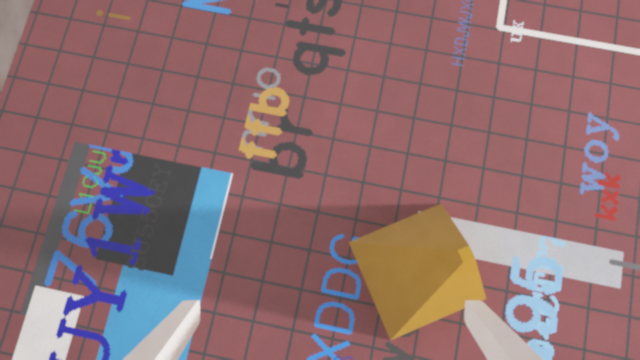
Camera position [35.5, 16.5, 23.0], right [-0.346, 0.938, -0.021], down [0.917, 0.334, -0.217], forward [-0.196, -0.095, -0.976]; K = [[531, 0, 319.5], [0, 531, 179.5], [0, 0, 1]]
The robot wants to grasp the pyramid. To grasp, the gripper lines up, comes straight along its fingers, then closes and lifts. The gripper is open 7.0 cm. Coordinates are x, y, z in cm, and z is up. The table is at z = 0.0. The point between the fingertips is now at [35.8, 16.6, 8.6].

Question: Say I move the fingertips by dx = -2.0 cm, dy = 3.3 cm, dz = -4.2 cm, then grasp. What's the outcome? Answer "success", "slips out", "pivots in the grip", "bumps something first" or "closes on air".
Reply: success

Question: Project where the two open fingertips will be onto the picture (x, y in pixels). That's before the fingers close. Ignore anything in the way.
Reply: [339, 285] and [544, 285]

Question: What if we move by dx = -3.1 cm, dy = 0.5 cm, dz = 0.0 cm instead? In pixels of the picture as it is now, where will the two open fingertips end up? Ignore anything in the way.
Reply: [260, 209] and [516, 208]

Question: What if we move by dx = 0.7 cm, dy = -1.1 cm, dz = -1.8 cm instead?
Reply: [171, 318] and [407, 318]

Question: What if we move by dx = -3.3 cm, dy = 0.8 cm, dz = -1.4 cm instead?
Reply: [277, 213] and [511, 212]
